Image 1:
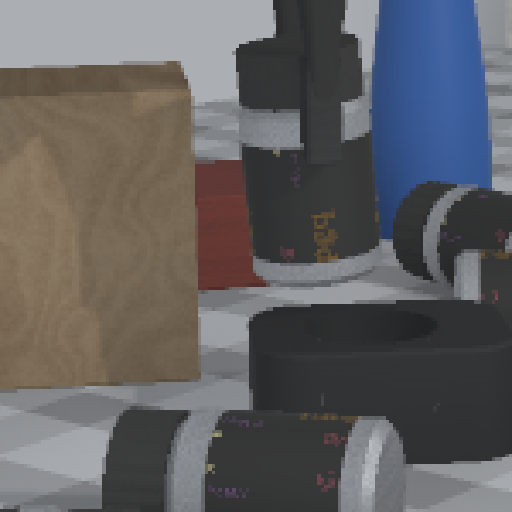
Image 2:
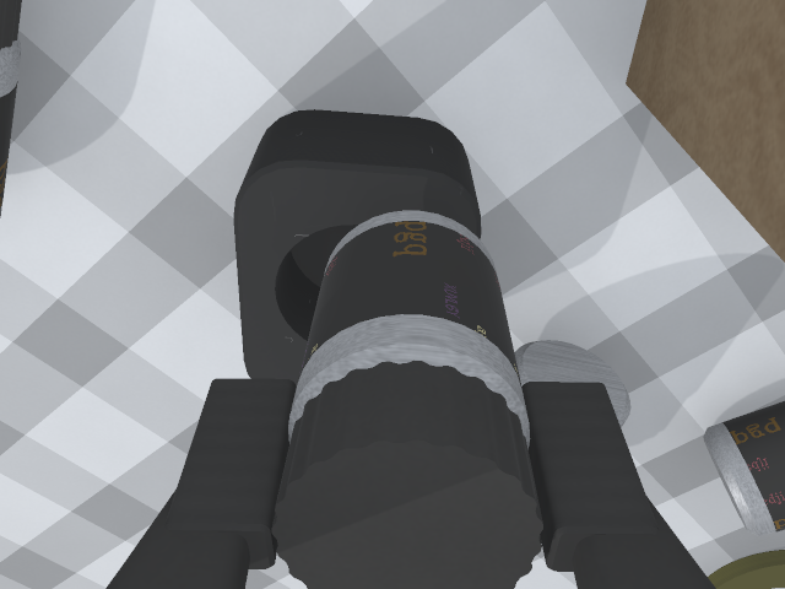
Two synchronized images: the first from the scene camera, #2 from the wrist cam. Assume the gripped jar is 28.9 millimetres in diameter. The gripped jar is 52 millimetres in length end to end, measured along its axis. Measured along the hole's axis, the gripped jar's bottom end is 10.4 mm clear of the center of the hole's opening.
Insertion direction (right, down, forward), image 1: [0.03, 0.99, 0.15]
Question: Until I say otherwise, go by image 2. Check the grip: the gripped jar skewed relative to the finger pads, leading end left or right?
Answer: Right
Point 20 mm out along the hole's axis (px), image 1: (367, 236)
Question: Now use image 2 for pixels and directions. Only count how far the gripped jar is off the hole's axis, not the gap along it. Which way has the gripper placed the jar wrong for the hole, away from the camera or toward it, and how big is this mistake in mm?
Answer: Toward the camera, 9.7 mm.
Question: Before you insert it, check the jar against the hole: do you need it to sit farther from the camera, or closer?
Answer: Farther
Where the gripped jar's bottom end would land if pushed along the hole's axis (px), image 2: (409, 252)
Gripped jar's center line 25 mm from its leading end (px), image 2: (409, 377)
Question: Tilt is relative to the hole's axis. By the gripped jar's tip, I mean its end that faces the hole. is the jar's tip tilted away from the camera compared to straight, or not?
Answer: yes
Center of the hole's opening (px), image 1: (369, 325)
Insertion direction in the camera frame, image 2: [0.00, -0.59, 0.81]
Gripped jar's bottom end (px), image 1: (318, 271)
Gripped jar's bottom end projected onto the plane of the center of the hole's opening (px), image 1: (319, 317)
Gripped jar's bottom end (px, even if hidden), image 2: (410, 284)
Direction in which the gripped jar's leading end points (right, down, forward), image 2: [0.03, -0.52, 0.85]
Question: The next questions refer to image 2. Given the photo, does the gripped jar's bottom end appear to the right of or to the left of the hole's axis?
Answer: Right
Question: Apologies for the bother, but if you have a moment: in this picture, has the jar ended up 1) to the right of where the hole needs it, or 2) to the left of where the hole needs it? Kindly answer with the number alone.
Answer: 1
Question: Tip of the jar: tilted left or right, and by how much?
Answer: Right by 2°
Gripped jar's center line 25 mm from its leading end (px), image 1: (308, 162)
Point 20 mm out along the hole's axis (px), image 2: (349, 364)
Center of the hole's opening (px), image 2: (355, 294)
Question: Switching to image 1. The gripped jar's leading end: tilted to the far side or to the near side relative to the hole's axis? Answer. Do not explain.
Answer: Far side
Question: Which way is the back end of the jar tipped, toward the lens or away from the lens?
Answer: Toward the lens
